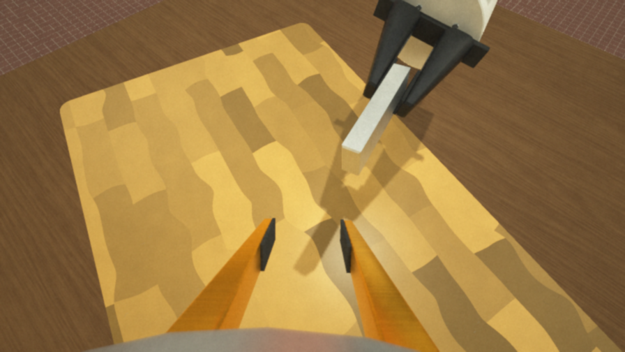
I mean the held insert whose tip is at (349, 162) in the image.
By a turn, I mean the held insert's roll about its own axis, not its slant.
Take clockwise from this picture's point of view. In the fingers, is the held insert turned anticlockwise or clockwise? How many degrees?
Anticlockwise, 16°
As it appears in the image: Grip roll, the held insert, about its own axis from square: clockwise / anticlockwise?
Anticlockwise
